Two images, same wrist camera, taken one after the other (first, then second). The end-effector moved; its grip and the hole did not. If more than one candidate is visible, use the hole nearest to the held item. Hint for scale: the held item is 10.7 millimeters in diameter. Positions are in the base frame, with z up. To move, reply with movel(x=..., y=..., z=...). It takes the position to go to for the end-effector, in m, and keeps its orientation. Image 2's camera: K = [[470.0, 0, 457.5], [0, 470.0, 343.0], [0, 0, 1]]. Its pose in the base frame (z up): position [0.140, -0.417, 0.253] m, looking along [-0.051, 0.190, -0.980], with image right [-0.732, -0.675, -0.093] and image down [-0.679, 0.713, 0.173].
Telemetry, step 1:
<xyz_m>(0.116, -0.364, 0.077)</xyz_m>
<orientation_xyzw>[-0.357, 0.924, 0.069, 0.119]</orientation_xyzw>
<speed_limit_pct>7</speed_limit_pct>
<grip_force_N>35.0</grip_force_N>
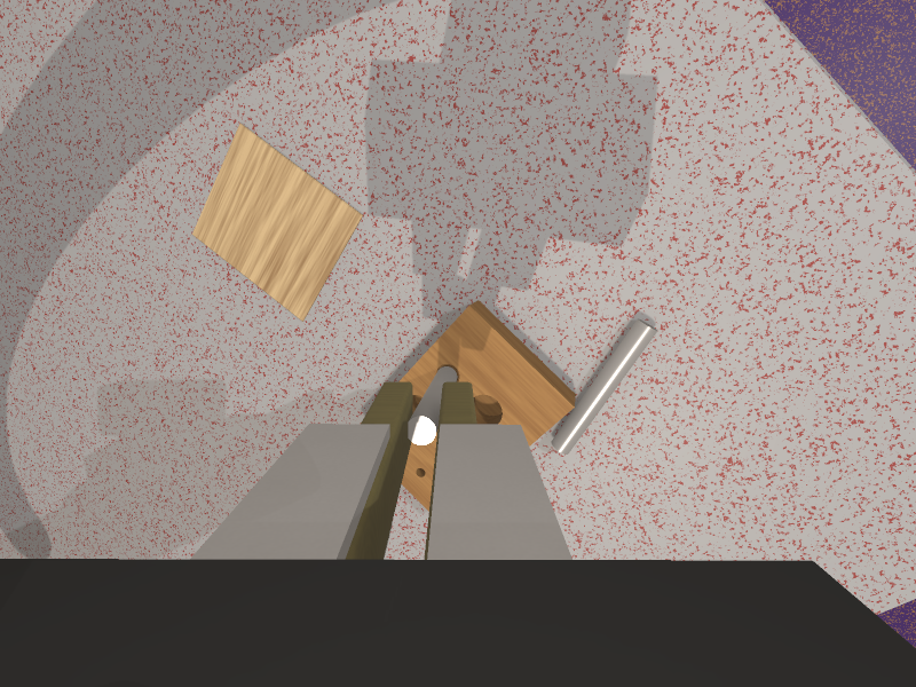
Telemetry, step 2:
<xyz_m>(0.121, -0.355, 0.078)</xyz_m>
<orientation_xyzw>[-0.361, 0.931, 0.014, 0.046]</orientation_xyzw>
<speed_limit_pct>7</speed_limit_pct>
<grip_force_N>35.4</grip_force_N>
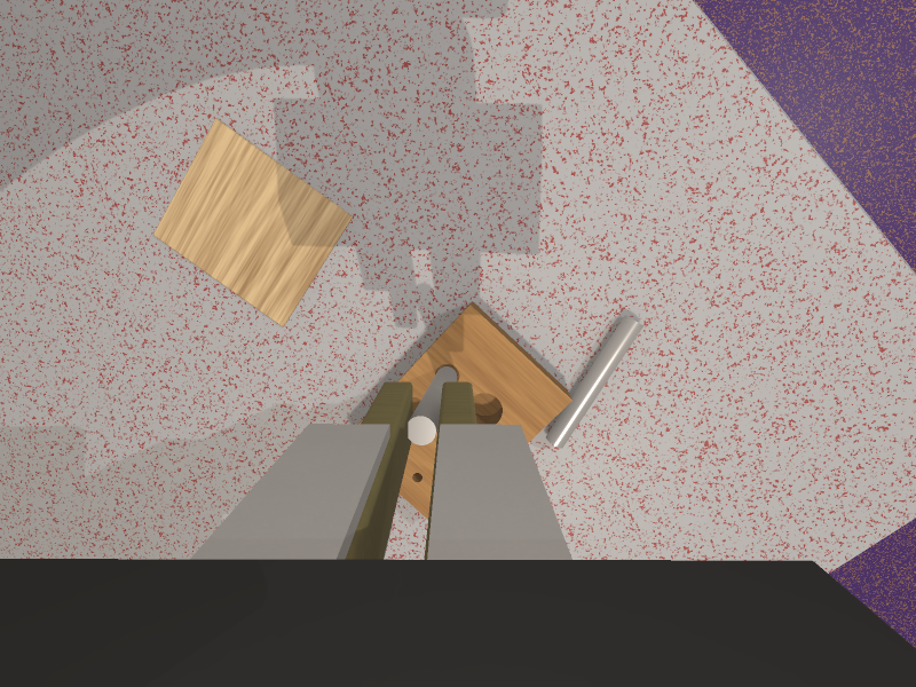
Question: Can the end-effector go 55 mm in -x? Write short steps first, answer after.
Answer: Now at (0.121, -0.355, 0.078)
Move by (-0.055, 0.000, 0.000)
x: 0.121 - 0.055 = 0.066
y: -0.355 + 0.000 = -0.355
z: 0.078 + 0.000 = 0.078
Answer: movel(x=0.066, y=-0.355, z=0.078)

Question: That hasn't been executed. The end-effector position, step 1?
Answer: (0.116, -0.364, 0.077)

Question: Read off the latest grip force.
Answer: 35.4 N

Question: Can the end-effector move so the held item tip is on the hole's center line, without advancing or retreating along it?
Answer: movel(x=0.121, y=-0.355, z=0.078)
